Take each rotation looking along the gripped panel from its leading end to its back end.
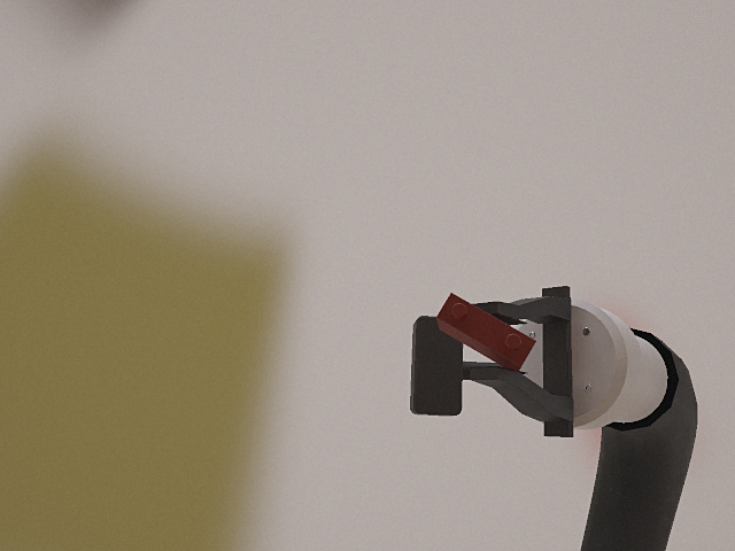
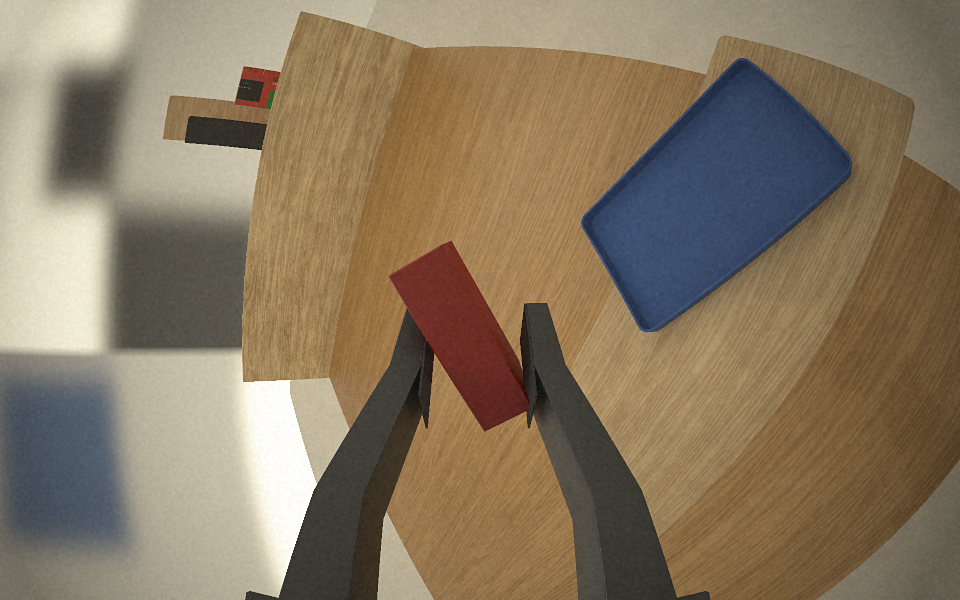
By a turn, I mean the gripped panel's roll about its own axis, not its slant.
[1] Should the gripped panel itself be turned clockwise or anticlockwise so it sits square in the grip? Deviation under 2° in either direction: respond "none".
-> anticlockwise

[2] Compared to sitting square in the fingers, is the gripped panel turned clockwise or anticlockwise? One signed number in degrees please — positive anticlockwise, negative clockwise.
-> -29
